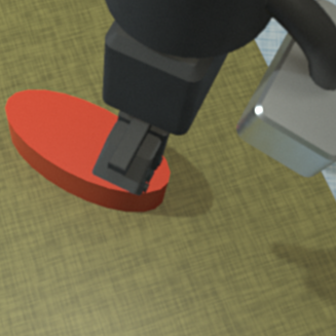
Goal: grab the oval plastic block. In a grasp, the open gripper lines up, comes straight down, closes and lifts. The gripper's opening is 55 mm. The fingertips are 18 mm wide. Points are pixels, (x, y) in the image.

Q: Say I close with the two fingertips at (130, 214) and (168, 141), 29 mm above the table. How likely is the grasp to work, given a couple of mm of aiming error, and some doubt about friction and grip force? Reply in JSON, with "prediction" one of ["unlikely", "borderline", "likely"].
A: {"prediction": "likely"}
